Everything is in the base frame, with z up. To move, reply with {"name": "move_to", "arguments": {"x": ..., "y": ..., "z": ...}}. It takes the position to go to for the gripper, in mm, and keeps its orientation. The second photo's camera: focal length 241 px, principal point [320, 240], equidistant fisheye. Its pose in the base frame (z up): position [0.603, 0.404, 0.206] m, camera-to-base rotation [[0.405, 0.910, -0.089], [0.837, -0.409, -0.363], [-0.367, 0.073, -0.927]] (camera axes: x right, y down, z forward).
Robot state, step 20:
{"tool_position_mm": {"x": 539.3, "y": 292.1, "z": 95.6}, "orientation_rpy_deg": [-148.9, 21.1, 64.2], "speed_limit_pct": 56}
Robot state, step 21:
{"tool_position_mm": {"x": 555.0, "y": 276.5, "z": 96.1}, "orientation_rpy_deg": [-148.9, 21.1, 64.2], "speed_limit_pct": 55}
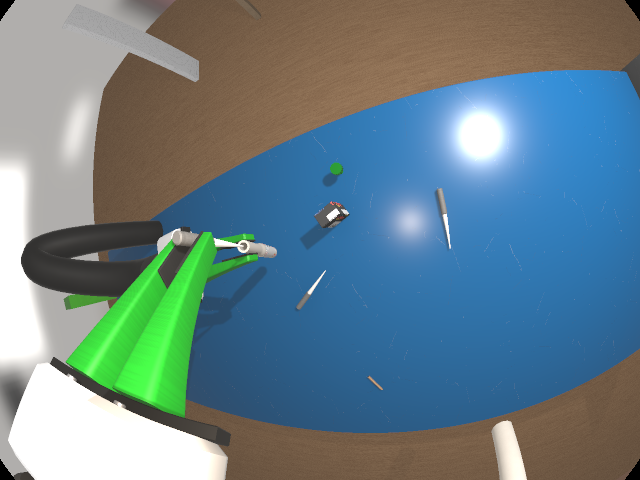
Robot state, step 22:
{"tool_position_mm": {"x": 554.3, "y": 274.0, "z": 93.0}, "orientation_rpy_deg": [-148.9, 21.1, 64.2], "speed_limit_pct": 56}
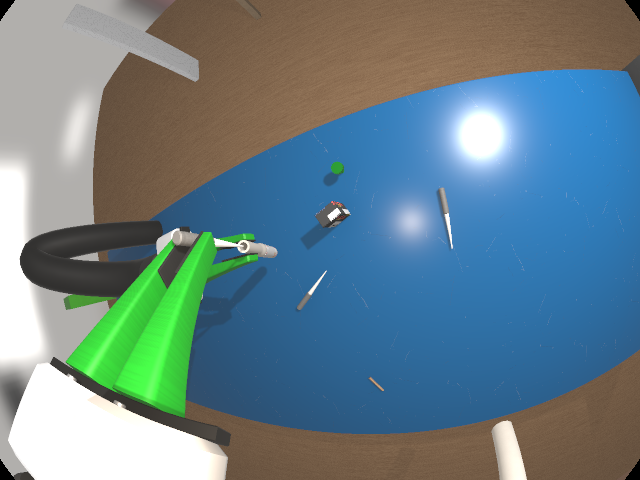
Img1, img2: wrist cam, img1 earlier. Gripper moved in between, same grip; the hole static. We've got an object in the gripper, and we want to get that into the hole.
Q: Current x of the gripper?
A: 554.3
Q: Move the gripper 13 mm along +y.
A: {"name": "move_to", "arguments": {"x": 554.3, "y": 287.0, "z": 93.0}}
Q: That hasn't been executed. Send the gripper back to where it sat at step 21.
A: {"name": "move_to", "arguments": {"x": 555.0, "y": 276.5, "z": 96.1}}
